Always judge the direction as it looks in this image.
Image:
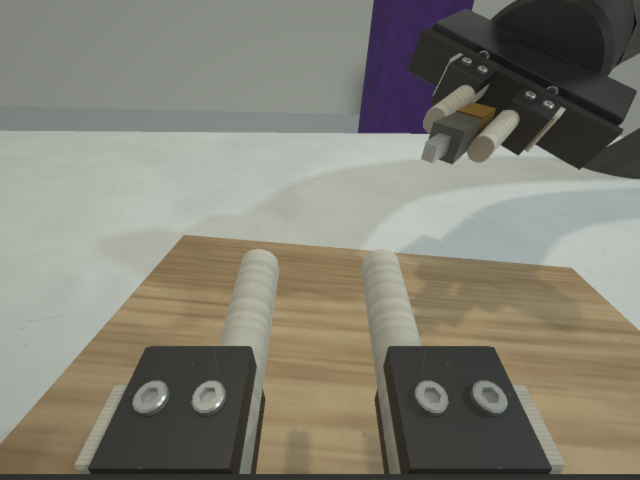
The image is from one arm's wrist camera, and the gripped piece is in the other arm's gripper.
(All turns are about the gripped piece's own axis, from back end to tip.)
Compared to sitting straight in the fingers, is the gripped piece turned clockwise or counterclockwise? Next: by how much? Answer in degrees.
counterclockwise, 15°

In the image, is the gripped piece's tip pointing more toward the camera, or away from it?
toward
